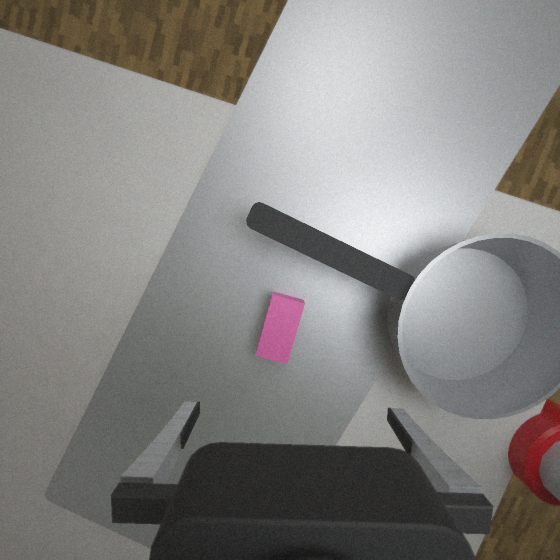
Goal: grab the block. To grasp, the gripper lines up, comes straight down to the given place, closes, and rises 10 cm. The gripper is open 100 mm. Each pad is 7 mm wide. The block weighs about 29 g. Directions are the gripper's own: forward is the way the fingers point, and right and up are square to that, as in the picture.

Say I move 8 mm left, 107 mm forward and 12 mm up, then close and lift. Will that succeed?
No.

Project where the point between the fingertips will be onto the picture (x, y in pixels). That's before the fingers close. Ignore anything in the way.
(279, 329)

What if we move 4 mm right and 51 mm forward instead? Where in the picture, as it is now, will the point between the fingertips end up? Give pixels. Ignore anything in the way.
(296, 369)

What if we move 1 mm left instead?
(290, 410)

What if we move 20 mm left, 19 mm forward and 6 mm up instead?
(258, 382)

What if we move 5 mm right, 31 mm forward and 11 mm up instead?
(299, 367)
